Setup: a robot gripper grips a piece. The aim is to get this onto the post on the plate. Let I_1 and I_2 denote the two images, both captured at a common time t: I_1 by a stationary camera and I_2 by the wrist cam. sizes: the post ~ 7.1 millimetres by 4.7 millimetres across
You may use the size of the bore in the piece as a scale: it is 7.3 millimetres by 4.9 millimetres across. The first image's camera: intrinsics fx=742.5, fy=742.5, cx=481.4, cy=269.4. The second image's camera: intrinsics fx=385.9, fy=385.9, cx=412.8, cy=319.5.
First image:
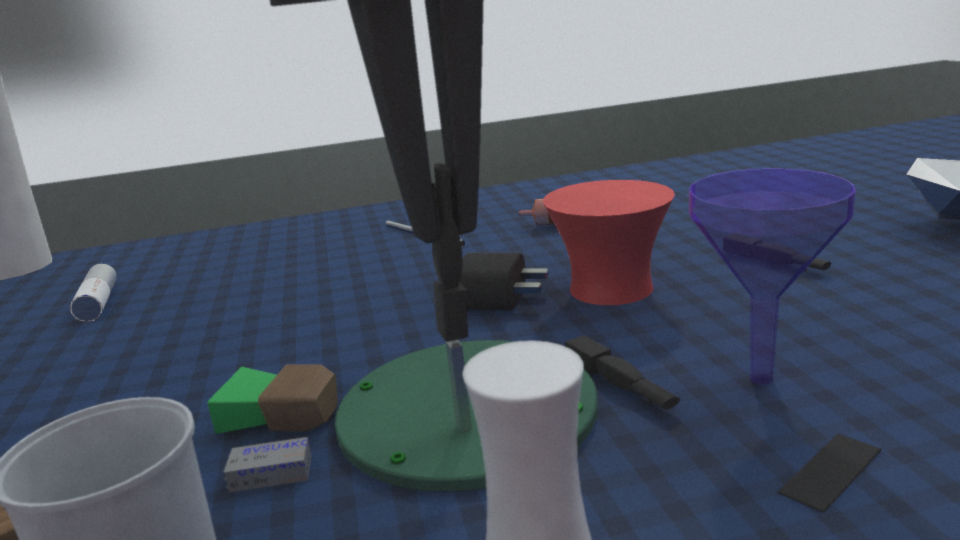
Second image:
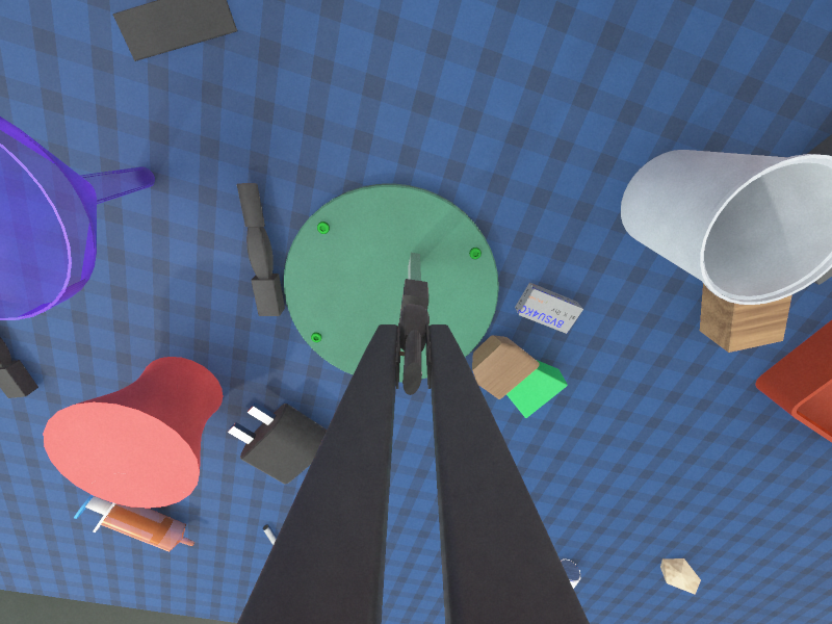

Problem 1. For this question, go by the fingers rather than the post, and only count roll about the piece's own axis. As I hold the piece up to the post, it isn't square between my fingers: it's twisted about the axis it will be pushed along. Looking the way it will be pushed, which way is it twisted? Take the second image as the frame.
Clockwise
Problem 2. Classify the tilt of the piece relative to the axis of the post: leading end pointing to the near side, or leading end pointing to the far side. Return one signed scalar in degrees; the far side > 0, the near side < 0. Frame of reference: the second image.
6
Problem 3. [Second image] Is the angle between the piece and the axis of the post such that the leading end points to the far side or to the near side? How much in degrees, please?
6° to the far side
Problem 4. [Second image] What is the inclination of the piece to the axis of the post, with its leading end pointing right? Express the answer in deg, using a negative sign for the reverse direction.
1
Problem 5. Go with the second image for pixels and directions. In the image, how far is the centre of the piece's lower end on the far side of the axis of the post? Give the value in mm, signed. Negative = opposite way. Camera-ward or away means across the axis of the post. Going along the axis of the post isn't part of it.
0.0
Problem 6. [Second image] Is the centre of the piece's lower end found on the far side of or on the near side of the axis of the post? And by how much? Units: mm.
0.0 mm
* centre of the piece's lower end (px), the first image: (452, 333)
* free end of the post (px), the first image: (453, 340)
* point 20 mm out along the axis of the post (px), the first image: (447, 293)
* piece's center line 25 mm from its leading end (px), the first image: (448, 274)
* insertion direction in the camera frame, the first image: [0.10, 0.93, 0.35]
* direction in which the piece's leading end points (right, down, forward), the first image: [0.04, 0.90, 0.42]
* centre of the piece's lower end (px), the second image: (414, 293)
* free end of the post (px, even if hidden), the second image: (414, 290)
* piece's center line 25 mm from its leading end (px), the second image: (413, 316)
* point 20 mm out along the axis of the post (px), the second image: (414, 312)
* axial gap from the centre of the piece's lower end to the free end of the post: 3.2 mm
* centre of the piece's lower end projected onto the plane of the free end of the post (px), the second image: (414, 290)
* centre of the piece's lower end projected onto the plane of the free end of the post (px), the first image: (453, 340)
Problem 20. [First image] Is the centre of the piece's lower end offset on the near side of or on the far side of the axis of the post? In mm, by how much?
0.0 mm
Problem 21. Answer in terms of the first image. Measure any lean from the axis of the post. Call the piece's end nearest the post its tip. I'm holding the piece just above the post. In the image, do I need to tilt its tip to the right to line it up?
Yes
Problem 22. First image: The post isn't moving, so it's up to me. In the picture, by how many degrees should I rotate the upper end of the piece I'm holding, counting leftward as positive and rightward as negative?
3°
